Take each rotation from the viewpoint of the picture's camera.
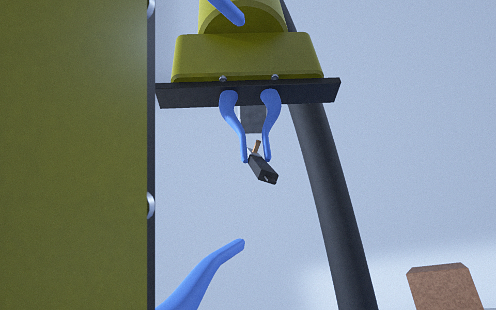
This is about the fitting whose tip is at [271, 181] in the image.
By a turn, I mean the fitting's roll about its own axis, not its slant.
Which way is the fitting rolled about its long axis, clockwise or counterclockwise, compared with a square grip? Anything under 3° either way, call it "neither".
clockwise
